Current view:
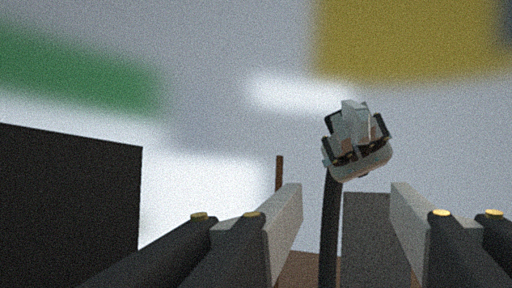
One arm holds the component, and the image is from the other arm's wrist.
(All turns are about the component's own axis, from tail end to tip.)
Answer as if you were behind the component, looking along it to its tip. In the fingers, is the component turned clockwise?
No
